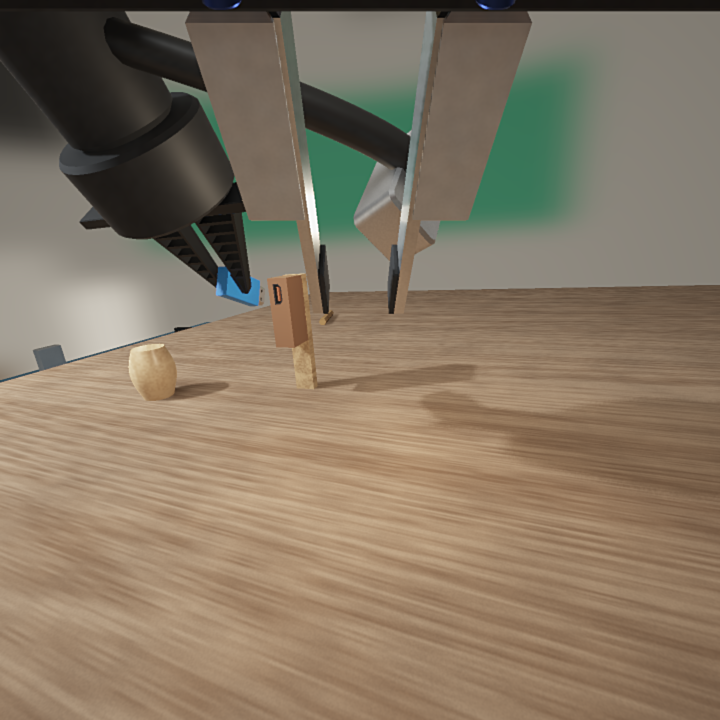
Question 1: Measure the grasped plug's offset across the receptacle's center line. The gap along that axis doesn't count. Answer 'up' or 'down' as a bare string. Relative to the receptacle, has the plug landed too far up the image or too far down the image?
up

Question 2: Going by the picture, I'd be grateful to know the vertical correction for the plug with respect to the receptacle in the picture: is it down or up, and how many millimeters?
Down, 1 mm

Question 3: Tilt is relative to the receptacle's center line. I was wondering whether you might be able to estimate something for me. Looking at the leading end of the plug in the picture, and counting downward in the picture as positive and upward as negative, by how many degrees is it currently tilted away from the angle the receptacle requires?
+22°

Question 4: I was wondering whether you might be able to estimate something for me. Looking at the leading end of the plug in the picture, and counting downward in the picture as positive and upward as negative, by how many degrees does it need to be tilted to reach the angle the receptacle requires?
-22°

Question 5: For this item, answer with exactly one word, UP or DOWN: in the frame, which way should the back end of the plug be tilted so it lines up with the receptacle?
DOWN
